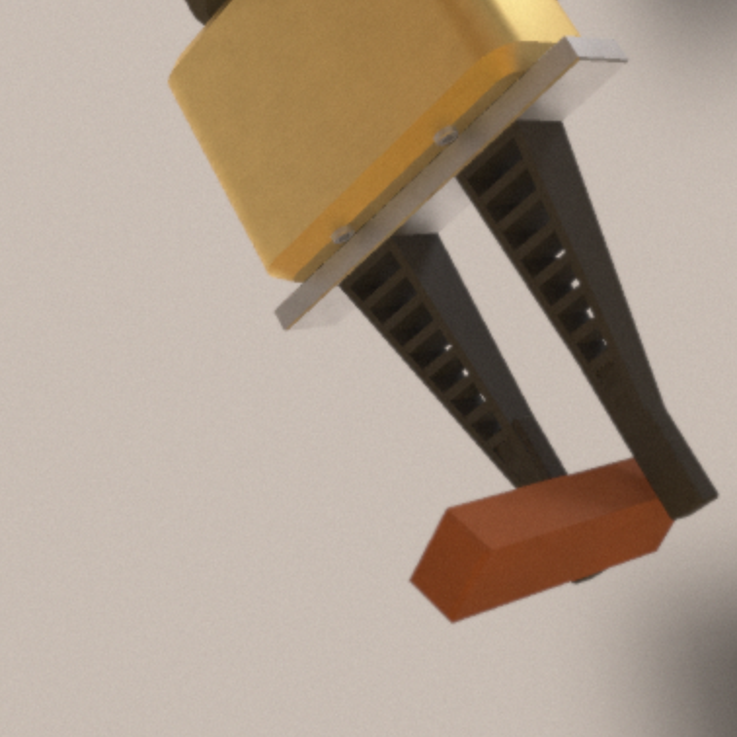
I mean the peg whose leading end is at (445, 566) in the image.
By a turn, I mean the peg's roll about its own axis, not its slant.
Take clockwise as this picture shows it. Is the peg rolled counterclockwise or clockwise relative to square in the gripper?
Counterclockwise
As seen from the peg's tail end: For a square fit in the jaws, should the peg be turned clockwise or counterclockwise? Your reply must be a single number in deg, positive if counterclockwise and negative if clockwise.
22
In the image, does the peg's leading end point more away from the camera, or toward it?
Toward
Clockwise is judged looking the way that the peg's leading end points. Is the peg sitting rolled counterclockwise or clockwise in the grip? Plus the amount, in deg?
Clockwise, 22 degrees
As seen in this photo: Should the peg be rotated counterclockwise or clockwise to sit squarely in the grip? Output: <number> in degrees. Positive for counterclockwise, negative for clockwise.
-22
